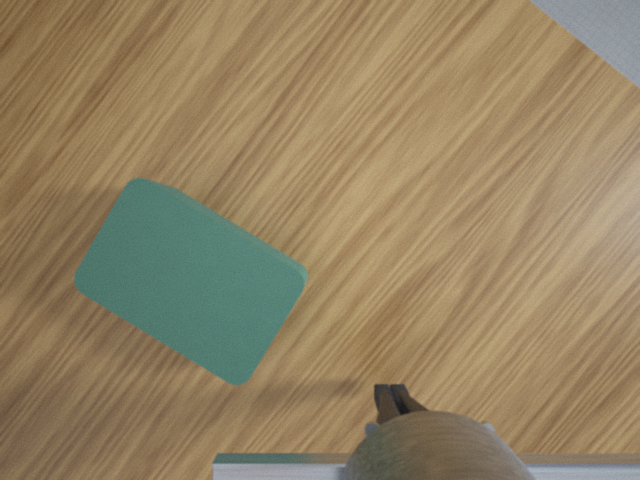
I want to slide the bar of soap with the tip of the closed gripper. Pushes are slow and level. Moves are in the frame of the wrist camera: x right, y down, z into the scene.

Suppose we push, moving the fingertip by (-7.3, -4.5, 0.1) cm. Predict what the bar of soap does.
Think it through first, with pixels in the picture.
The push goes from (389, 391) to (243, 303).
In the picture, it goes mostly left.
The center of mass is at (199, 277).
The push's line passes through the center of mass.
Pushing left, through the center of mass, slides it with almost no turn.
Answer: It slides along with almost no turn.

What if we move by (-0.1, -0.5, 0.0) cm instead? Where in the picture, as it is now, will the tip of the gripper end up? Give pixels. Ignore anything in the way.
(387, 382)

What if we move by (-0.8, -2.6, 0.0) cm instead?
(373, 340)

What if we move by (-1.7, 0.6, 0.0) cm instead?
(356, 403)

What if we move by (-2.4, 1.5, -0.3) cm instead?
(342, 426)

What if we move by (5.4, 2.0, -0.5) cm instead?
(502, 437)
